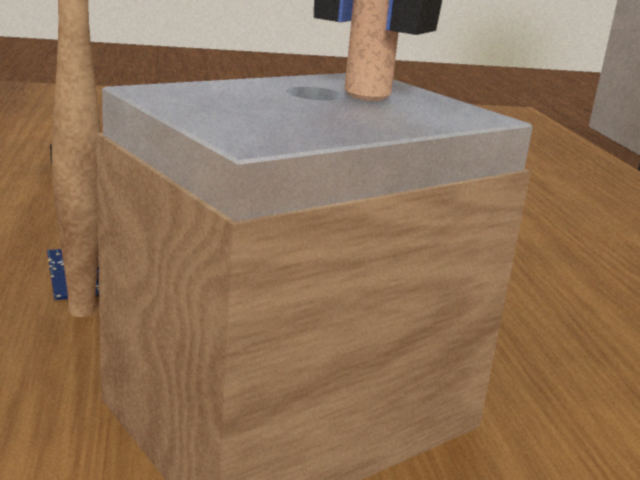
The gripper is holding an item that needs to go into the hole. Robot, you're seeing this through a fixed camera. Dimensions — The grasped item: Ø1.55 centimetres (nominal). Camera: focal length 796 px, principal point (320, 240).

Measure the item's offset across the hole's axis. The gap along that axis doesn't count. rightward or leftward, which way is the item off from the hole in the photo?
rightward
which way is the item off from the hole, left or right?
right
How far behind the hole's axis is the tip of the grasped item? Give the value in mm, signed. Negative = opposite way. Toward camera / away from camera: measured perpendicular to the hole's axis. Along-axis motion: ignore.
+1.7
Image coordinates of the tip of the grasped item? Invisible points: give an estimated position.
(367, 96)
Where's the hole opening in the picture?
(315, 93)
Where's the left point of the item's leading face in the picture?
(349, 95)
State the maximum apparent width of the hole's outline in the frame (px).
59 px
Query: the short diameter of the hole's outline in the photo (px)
13 px
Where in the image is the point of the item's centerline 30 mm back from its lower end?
(377, 3)
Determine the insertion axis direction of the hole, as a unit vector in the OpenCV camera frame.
[-0.09, 0.92, 0.39]
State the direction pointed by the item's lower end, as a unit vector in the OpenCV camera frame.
[-0.09, 0.92, 0.39]
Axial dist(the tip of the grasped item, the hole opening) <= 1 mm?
yes
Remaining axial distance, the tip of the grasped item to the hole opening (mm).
0.1 mm
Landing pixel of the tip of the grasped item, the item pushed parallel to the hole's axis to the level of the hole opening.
(367, 97)
